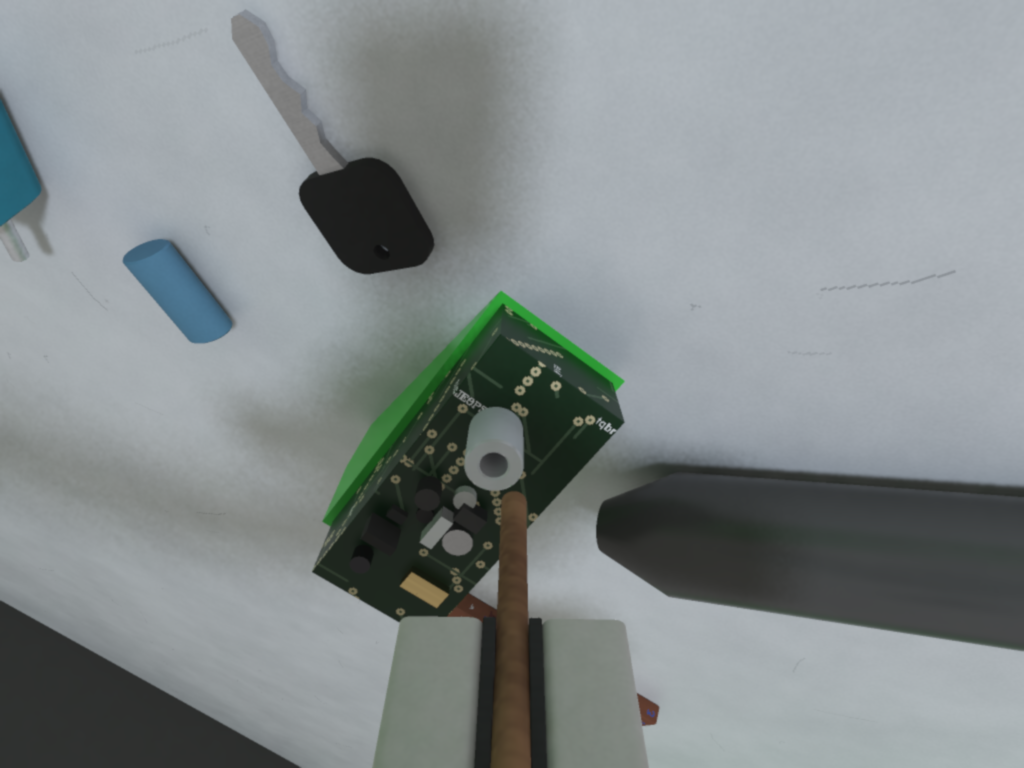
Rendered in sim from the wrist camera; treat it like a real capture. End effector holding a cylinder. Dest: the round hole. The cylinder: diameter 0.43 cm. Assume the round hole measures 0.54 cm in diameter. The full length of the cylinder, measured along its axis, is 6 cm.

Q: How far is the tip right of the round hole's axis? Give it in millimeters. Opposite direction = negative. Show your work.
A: Tip at [513, 502], round hole at [493, 466]
Gap along the axis ≈ 11.5 mm
Pushed straight in, it lands at [514, 468]
Its miss has a component of 20.6 px right
Scale that way ≈ 5.3 px/mm
Offset = 20.6 / 5.3 = 3.9 mm
Answer: 3.9
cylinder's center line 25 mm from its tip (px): [512, 597]
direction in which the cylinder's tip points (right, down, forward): [0.02, -0.39, 0.92]
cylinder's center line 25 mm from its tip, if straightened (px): [512, 598]
